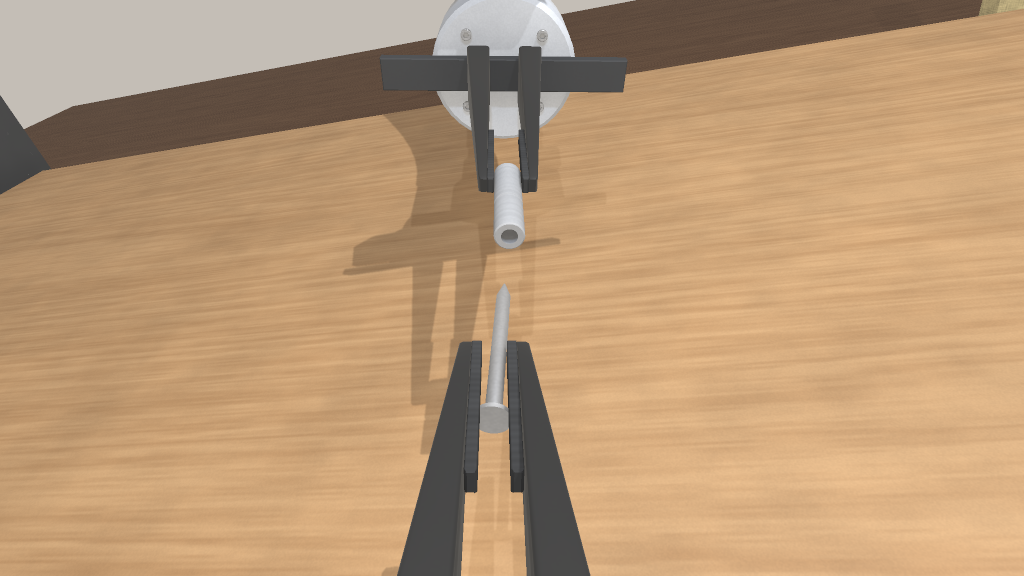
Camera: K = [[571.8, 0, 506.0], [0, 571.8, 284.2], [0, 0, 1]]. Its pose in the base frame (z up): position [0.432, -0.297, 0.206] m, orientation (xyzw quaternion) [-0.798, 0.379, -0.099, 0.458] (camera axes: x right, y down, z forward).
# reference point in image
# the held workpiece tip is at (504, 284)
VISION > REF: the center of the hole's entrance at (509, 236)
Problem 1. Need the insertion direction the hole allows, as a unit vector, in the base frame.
[0.70, 0.71, 0.04]
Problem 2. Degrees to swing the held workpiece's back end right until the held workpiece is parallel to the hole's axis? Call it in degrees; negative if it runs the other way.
+4
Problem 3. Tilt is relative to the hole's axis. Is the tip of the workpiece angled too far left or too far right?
Too far right
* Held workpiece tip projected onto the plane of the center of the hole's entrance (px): (503, 249)
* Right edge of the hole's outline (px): (518, 236)
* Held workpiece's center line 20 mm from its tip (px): (500, 335)
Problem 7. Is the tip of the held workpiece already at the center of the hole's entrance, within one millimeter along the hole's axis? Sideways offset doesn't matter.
No
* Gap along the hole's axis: 16.1 mm
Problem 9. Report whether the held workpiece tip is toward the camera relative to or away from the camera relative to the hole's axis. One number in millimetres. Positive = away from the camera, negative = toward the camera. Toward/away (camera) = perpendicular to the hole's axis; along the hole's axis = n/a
+4.2
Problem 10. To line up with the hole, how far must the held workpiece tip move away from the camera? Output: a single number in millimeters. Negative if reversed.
-4.2
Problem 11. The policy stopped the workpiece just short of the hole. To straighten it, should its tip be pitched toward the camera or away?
Its tip should be pitched toward the camera.
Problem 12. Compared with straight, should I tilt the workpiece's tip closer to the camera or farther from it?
Closer to the camera.
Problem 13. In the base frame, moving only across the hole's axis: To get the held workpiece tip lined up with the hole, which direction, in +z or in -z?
+z
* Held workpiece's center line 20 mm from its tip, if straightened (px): (505, 337)
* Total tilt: 4°
